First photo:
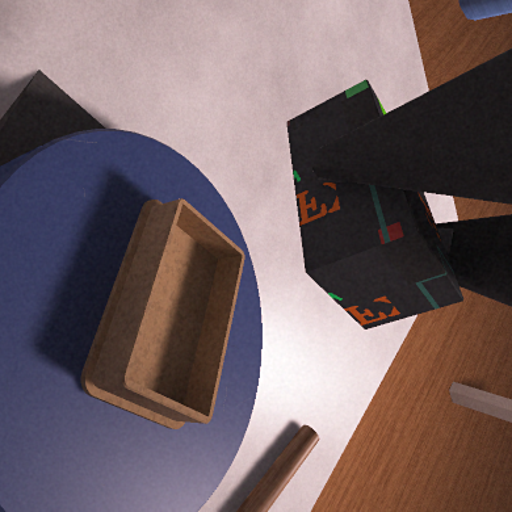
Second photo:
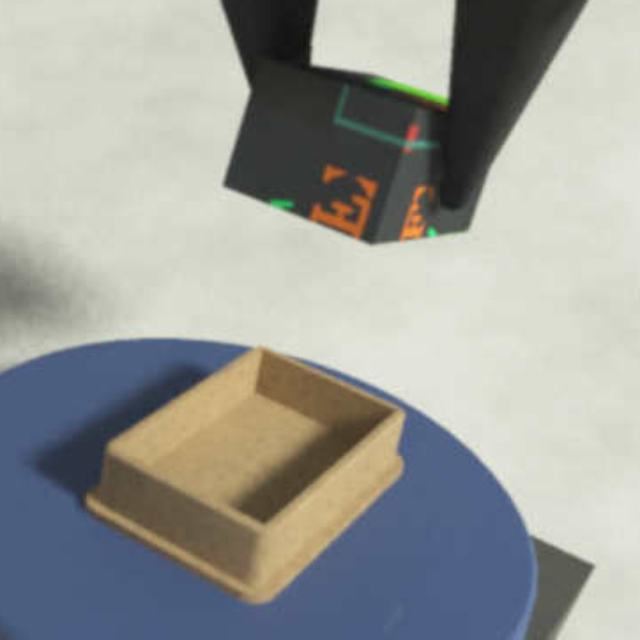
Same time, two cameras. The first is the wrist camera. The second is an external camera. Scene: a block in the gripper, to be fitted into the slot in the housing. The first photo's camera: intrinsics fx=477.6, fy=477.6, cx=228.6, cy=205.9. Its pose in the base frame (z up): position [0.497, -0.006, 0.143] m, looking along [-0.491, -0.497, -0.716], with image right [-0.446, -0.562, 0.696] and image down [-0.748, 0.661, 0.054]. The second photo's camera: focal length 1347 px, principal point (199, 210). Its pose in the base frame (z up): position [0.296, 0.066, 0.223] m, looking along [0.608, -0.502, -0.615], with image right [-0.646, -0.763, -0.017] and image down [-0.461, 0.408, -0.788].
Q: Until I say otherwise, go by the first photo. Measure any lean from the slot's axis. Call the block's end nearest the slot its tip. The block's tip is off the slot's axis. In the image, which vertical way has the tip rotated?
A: Down
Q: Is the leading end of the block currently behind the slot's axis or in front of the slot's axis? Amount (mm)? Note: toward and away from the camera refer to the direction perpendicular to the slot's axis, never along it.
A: 10 mm behind
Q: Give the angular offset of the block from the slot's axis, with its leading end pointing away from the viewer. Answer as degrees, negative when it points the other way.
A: -8
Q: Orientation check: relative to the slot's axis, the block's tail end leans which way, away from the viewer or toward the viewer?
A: away
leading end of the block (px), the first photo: (322, 219)
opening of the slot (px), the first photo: (195, 306)
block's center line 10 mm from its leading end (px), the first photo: (360, 204)
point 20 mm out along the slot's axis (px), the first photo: (255, 300)
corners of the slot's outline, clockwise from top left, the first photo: (182, 203), (242, 255), (208, 416), (128, 379)
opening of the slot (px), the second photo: (263, 427)
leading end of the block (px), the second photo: (352, 211)
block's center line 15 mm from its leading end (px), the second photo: (377, 131)
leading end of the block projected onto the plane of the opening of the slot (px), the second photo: (314, 385)
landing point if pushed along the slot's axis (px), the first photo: (210, 242)
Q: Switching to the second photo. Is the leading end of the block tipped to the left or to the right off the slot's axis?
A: left
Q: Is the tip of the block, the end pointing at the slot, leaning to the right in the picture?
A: No
